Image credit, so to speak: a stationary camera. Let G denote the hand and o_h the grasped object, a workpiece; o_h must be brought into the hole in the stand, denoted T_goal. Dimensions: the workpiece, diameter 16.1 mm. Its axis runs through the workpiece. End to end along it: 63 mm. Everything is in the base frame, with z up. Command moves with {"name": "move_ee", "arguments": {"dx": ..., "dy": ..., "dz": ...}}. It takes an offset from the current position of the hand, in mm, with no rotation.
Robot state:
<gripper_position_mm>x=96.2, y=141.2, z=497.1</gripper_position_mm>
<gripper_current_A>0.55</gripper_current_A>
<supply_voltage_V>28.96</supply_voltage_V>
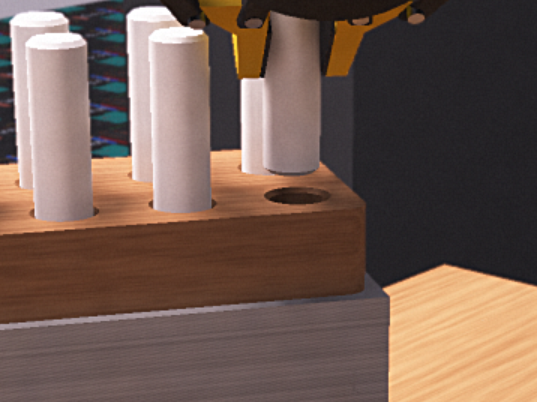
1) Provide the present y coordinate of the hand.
141.2 mm
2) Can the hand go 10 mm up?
{"name": "move_ee", "arguments": {"dx": 0.0, "dy": 0.0, "dz": 10.0}}
